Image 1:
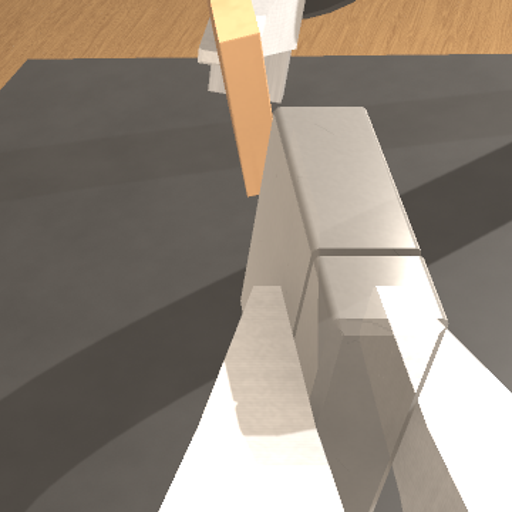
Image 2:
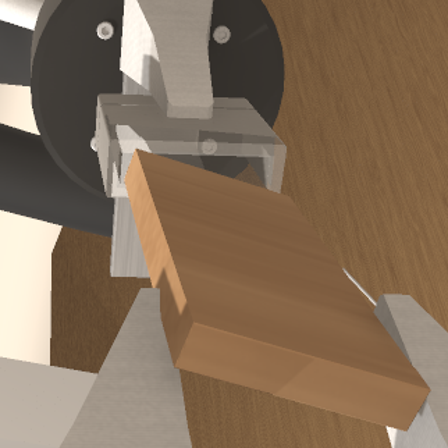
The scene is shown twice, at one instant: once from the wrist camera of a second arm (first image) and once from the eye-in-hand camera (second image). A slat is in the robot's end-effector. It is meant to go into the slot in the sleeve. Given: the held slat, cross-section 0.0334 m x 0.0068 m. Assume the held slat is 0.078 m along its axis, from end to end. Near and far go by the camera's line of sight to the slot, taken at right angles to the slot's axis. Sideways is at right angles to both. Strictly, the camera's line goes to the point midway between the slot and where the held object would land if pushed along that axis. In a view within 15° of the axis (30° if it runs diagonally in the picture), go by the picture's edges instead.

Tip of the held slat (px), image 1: [253, 121]
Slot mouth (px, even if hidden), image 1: [297, 214]
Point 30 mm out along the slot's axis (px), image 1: [271, 112]
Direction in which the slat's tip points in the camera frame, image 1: [0.00, 0.72, -0.69]
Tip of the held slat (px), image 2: [207, 187]
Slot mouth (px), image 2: [195, 171]
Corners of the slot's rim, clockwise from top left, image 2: [122, 153], [271, 158], [267, 189], [120, 184]
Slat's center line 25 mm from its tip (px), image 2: [229, 232]
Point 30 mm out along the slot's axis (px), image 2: [218, 217]
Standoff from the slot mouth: 24 mm
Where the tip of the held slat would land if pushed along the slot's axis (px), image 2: [189, 153]
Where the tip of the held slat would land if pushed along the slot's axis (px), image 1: [273, 206]

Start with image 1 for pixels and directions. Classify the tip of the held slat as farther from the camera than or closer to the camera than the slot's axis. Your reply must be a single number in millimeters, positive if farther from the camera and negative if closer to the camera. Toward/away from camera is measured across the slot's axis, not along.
-3

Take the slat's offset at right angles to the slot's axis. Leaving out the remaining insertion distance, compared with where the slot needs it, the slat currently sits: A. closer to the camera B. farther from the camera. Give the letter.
A

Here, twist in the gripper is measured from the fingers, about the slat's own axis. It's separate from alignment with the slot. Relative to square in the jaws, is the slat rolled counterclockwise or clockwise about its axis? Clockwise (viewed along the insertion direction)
Clockwise

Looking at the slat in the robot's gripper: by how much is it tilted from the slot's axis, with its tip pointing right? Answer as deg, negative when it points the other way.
0

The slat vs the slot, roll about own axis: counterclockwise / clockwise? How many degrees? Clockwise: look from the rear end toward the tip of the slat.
16° clockwise

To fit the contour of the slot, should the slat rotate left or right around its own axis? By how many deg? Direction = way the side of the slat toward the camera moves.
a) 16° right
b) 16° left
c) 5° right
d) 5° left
a

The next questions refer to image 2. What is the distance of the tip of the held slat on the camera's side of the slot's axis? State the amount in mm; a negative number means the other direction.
+5

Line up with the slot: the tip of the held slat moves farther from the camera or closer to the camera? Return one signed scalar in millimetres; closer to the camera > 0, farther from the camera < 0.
-5
